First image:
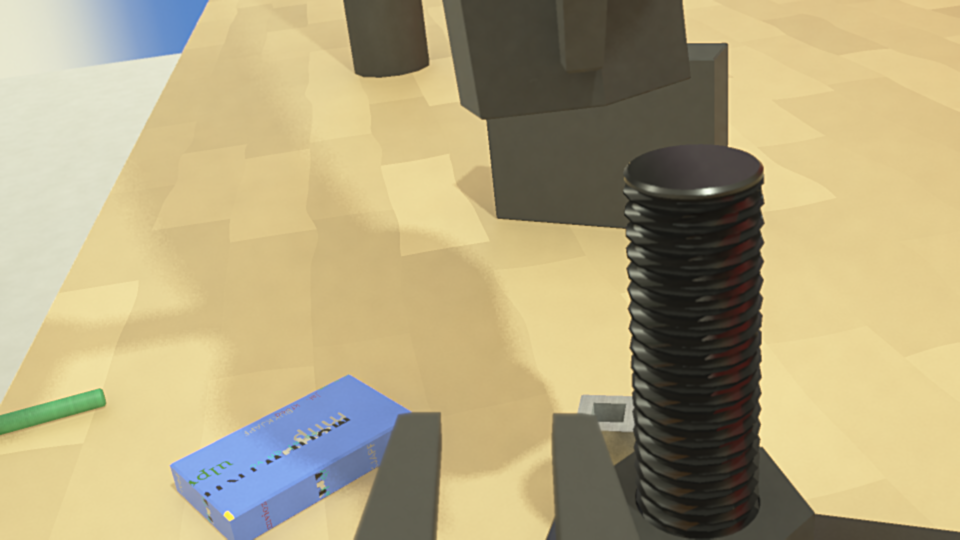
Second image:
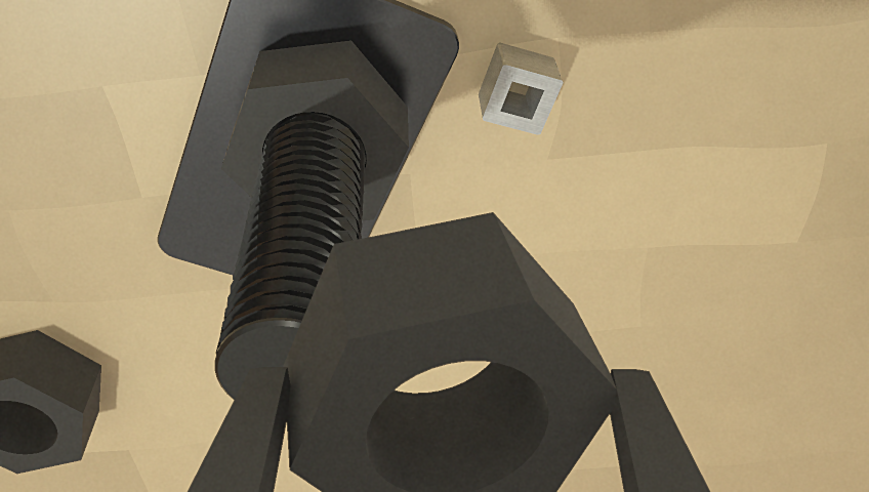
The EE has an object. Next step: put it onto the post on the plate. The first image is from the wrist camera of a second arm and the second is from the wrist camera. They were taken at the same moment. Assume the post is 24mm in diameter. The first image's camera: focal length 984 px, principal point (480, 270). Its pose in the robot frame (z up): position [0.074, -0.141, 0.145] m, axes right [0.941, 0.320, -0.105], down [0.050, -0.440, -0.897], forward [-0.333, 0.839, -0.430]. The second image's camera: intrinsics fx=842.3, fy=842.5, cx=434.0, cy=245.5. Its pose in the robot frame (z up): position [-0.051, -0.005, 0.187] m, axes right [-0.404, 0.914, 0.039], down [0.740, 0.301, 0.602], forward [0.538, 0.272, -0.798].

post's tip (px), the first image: (692, 165)
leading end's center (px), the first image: (570, 93)
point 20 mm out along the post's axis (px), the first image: (691, 47)
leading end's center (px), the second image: (430, 332)
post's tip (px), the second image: (283, 374)
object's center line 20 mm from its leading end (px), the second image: (458, 429)
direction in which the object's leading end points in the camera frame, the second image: [-0.18, -0.55, 0.82]
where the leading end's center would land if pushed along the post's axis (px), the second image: (428, 297)
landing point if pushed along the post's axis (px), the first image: (573, 134)

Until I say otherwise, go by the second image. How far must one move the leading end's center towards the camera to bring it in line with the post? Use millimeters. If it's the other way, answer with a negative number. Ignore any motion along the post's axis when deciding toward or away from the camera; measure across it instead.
-18.2

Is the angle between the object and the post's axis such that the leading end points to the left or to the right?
left

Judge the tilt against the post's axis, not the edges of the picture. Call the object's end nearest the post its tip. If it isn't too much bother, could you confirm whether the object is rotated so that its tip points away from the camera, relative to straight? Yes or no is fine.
Yes

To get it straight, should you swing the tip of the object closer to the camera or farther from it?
closer

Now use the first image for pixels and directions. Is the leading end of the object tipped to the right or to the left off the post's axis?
right

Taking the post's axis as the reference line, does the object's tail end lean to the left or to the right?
left
